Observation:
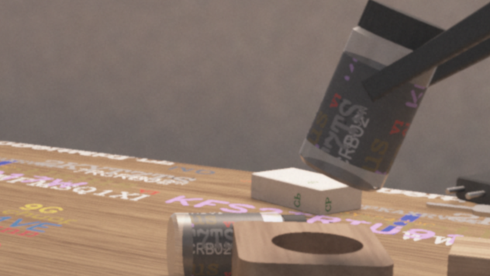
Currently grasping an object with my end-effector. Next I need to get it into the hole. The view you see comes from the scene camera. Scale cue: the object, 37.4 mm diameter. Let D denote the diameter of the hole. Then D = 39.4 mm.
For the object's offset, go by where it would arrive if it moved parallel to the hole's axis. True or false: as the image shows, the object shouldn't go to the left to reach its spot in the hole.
False

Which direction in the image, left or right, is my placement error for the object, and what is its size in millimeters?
Right, 7.7 mm

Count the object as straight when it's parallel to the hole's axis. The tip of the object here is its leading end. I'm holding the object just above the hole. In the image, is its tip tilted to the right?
No

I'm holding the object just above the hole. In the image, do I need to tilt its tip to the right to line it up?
Yes

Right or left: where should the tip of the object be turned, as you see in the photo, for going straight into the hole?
right

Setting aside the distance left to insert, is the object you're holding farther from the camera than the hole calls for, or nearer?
Nearer

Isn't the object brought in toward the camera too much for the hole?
Yes

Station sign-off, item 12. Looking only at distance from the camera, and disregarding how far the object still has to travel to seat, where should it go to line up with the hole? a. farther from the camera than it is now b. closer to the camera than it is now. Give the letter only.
a
